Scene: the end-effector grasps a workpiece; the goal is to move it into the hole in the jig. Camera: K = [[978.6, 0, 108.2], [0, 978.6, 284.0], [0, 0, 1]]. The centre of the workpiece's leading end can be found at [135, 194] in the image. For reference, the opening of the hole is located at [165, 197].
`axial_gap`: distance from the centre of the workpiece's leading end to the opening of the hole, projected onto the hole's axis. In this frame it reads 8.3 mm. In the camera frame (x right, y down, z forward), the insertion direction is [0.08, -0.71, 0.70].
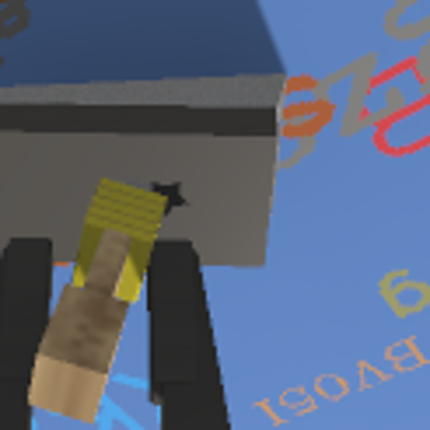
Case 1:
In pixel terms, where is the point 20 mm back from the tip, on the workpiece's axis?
[105, 279]
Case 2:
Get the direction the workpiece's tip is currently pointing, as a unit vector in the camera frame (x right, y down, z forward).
[0.23, -0.67, 0.71]
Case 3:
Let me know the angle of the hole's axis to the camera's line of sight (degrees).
40
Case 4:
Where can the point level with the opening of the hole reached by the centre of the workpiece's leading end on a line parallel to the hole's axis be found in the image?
[138, 161]
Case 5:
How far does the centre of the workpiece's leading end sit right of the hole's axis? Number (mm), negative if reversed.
-5
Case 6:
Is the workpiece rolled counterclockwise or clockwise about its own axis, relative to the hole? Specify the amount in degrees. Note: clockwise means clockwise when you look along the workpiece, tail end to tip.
12° clockwise
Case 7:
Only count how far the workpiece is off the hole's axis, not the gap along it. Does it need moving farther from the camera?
Yes.
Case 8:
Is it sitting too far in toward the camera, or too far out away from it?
Too far in toward the camera
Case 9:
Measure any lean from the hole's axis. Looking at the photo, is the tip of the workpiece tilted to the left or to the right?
To the right.
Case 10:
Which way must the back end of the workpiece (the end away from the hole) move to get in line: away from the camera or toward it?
Away from the camera
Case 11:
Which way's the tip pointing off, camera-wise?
Away from the camera.
